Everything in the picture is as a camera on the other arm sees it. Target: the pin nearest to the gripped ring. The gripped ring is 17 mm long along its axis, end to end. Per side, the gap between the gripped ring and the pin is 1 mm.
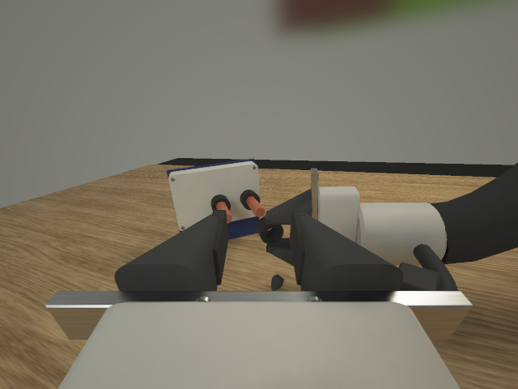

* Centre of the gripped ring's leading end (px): (267, 225)
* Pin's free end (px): (259, 212)
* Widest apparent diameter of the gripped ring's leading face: 23 px
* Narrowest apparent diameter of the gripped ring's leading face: 18 px
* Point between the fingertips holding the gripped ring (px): (266, 231)
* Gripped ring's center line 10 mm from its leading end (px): (270, 230)
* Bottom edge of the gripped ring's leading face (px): (266, 234)
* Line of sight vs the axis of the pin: 29 degrees
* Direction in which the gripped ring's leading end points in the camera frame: [-0.31, -0.44, 0.84]
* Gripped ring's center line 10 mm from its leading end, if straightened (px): (270, 229)
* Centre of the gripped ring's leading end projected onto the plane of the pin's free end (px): (257, 212)
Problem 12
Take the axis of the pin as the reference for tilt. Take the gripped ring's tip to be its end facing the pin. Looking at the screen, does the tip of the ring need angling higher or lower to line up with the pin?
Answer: Lower
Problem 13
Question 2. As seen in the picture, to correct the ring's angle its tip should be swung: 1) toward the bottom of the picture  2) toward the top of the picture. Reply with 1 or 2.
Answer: 1
